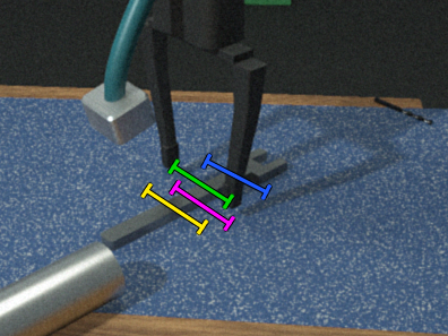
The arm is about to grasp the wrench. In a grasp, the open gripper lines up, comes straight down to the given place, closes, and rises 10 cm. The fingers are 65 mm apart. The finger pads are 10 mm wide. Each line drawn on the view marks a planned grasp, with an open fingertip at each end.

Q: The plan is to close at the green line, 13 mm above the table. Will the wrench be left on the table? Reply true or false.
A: true
